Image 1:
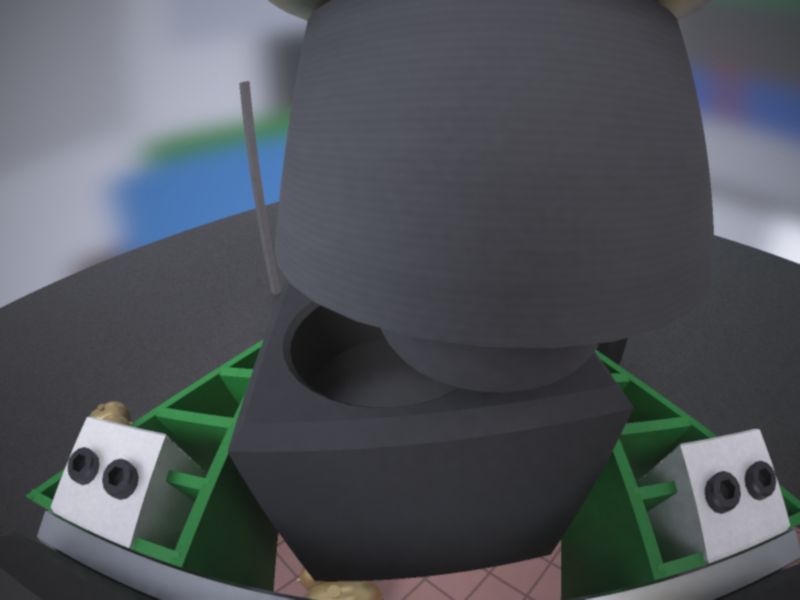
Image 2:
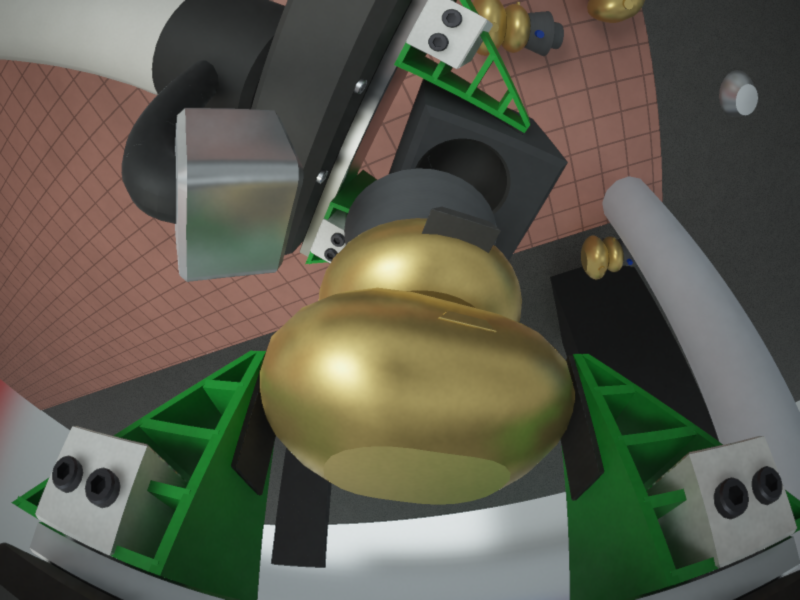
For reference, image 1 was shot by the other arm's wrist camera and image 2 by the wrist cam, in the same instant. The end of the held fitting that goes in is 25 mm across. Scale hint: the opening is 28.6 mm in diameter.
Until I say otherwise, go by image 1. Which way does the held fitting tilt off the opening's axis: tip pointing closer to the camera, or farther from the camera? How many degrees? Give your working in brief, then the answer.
Tip at (491, 317)
20 mm back along its center line: (496, 134)
If it were straight, that would be at (500, 134)
The difference has a component of 0.3 px closer to the camera
At about 2.24 px/mm, that's 0.3 / 2.24 = 0.1 mm
Its tail end leans asin(0.1 / 20) = 0° that way
Final answer: 0°

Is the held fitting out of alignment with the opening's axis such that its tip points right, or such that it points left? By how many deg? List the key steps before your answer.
Tip at (491, 317)
20 mm back along its center line: (496, 134)
If it were straight, that would be at (500, 134)
The difference has a component of 3.8 px left
At about 10.67 px/mm, that's 3.8 / 10.67 = 0.4 mm
Its tail end leans asin(0.4 / 20) = 1° that way, so its tip points right
Final answer: right, 1°

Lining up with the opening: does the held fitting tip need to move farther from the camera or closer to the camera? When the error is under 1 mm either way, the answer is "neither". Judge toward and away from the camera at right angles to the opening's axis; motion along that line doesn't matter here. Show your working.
Image 1: tip at (491, 317), opening at (390, 327)
Image 2: tip at (420, 216), opening at (461, 184)
Let g be the gap along the axis, d the offset away from image 1's camera, and s the offset to the right in image 1
s ≈ 12.6 mm
In image 1 it looks 0.2 mm out along the axis: 0.82 g + 0.57 d - 0.08 s = 0.2
In image 2 it looks -14.0 mm across the axis (right is positive): 0.76 d - 0.65 s = -14.0
Solving: g = 6.8 mm, d = -7.6 mm
Final answer: farther

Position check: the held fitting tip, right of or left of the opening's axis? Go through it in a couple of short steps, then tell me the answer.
Tip at (491, 317), opening at (390, 327)
Gap along the axis ≈ 6.7 mm
Pushed straight in, it lands at (487, 362)
Its miss has a component of 97.2 px right
Scale that way ≈ 7.69 px/mm
Offset = 97.2 / 7.69 = 12.6 mm
Final answer: right
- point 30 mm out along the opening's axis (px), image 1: (372, 99)
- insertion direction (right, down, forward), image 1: [0.06, 0.85, 0.52]
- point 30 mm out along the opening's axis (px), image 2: (472, 240)
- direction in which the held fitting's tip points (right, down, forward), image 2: [0.04, -0.67, 0.74]
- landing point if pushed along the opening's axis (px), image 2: (420, 205)

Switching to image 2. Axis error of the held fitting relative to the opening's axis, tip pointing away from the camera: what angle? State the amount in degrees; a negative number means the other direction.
1
